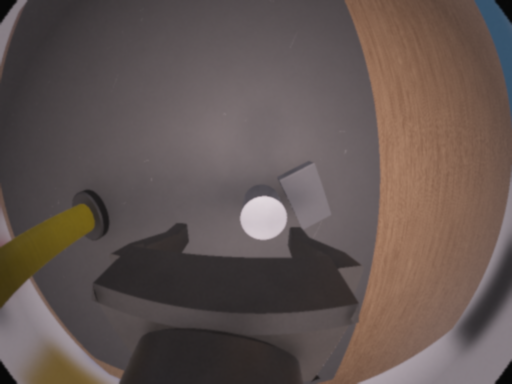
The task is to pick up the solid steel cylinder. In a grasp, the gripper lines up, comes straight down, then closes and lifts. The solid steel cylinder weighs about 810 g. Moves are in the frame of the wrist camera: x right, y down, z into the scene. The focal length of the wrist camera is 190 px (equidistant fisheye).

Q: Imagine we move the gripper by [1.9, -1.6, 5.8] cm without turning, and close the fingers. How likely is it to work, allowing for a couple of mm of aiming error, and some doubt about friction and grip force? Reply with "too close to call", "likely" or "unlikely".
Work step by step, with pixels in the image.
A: Open fingertips: [223, 207] and [296, 209]
Their height above the table: 5.0 cm
Way in: clear.
The fingers overlap it by 1.0 cm from their tips.
Width at the pads: 4.6 cm
Once gripped, the pads press on it head-on.
Weight: about 810 g
Center of mass: [262, 209], 0.8 cm horizontally from the middle of where it's gripped
The pads can hold that.
Answer: likely
